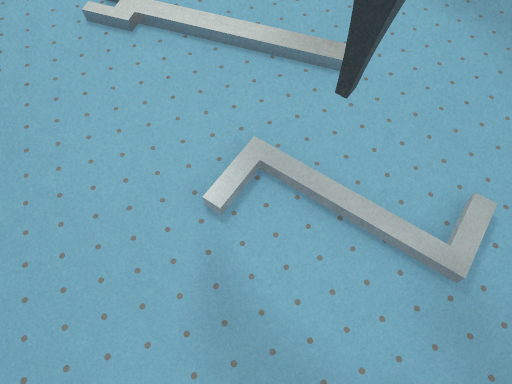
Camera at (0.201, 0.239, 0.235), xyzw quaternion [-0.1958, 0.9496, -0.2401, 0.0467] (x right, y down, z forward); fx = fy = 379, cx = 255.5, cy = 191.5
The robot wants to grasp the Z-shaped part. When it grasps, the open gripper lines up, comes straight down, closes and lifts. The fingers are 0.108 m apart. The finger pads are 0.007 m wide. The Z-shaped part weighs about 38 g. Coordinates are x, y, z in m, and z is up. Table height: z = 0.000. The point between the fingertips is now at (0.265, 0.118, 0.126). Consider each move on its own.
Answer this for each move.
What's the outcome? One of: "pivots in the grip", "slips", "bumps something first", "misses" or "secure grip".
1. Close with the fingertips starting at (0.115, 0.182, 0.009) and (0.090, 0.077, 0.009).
misses
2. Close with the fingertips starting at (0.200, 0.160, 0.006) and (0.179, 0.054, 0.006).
secure grip
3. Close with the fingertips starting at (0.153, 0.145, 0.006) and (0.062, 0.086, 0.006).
slips
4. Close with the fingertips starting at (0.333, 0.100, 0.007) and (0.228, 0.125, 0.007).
secure grip
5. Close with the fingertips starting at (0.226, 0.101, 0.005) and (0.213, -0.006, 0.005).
bumps something first
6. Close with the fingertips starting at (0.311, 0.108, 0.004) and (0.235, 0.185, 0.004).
slips
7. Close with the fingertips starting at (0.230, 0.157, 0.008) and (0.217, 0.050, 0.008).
secure grip
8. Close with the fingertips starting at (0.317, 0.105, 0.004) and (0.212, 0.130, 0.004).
secure grip
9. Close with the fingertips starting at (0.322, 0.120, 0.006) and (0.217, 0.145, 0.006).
secure grip
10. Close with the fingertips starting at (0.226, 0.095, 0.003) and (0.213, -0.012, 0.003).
bumps something first
